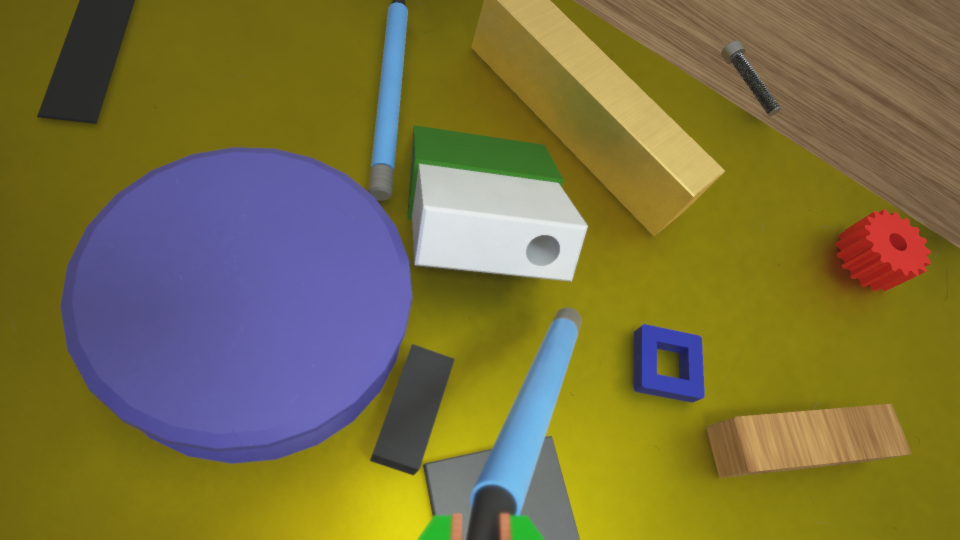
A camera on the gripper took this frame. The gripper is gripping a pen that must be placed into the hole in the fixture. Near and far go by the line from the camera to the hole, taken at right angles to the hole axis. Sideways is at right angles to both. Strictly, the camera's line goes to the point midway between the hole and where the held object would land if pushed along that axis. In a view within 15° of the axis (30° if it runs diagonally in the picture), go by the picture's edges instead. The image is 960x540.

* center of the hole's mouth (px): [543, 250]
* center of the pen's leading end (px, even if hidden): [568, 319]
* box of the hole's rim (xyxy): [526, 234, 560, 266]
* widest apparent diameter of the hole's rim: 35 px
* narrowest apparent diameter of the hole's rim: 30 px
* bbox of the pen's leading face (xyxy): [557, 309, 579, 330]

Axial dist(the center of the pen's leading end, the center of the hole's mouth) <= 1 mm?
no
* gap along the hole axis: 16.2 mm
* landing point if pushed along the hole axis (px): [558, 298]

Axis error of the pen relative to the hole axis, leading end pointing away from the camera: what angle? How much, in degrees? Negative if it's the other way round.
+22.5

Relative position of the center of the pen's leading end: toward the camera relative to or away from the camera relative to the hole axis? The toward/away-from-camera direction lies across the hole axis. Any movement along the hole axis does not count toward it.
away

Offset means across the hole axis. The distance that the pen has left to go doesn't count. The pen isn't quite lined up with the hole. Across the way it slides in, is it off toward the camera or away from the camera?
away

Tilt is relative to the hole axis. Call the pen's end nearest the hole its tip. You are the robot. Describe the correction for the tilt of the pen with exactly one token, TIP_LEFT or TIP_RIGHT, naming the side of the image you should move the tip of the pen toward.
TIP_LEFT

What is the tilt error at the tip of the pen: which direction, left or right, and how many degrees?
Right, 14.1°
